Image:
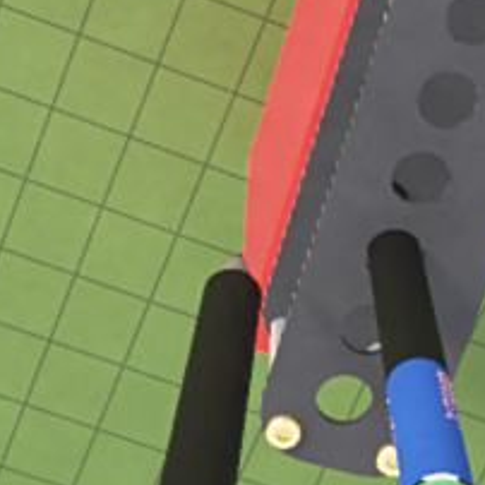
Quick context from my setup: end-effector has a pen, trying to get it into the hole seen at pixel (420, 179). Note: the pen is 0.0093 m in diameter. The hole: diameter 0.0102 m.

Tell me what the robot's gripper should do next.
Swing the pen's tail end 3° right, pivoting on its leading end. Move the pen 31.3 mm right and 6.3 mm towards the camera. Then slide it straight in.
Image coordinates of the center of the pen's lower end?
[240, 255]
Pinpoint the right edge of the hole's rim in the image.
[450, 177]
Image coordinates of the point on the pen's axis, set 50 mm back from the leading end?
[211, 413]
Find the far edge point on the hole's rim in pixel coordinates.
[422, 207]
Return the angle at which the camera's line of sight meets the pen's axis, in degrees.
25°
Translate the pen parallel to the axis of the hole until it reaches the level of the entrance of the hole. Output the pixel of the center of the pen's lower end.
[241, 230]
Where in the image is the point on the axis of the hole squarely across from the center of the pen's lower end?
[427, 203]
